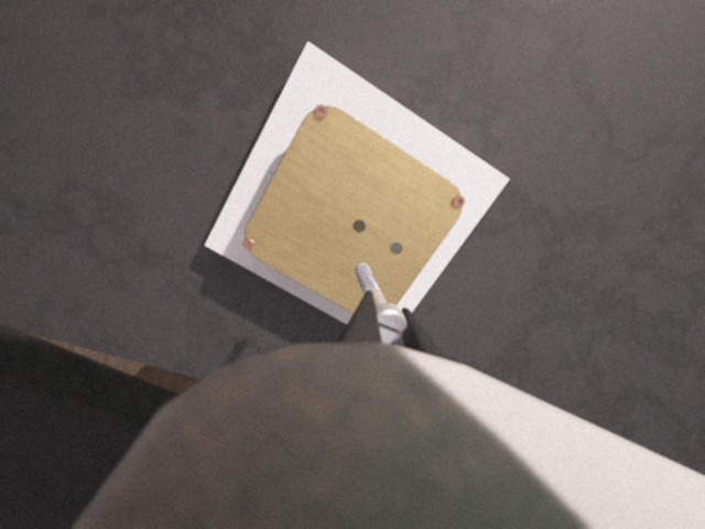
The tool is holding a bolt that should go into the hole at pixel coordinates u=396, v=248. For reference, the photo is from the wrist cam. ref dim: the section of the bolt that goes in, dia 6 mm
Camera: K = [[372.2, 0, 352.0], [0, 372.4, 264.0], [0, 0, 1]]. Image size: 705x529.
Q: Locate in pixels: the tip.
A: (361, 269)
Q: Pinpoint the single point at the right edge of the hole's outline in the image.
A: (402, 247)
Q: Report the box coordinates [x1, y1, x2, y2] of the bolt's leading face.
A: [354, 262, 368, 276]
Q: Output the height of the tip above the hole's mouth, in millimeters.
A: 41.0 mm
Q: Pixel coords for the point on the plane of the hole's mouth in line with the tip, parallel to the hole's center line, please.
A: (360, 242)
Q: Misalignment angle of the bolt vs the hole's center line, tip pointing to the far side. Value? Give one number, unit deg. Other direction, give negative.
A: -8
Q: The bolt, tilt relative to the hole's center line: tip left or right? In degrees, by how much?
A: left, 8 deg
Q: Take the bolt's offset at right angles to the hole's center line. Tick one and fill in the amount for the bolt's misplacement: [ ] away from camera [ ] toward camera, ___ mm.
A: Toward camera, 6.9 mm
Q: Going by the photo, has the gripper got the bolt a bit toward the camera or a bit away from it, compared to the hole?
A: A bit toward the camera, 6.9 mm.
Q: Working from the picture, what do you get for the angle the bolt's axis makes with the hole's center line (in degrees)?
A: 11 deg
